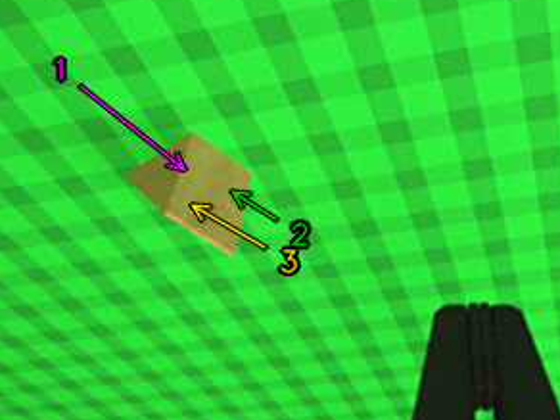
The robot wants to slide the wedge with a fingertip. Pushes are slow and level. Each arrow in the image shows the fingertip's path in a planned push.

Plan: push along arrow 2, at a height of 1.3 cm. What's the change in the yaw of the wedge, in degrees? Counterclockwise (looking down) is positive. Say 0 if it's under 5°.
26
